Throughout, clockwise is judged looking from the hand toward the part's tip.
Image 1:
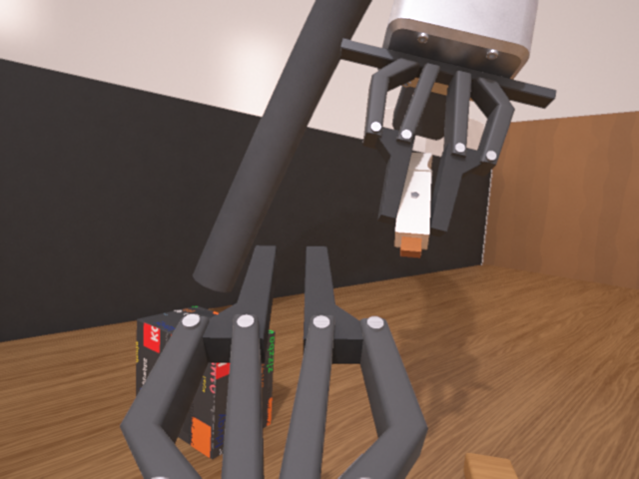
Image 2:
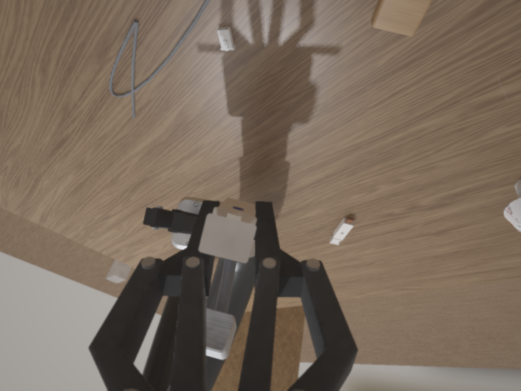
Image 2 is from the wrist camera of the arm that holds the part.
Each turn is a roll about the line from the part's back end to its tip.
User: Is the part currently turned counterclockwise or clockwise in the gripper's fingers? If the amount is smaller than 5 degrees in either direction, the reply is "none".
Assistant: Clockwise
